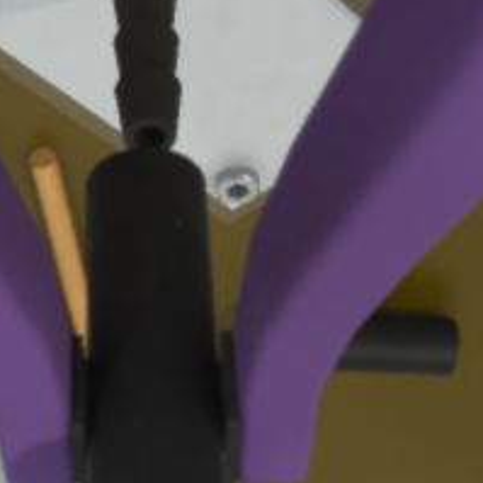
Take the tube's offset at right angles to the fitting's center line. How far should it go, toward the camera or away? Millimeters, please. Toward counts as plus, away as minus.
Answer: -5.9 mm
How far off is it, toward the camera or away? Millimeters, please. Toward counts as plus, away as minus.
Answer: +5.9 mm
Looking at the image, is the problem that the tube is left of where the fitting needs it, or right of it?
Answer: It's left of it.
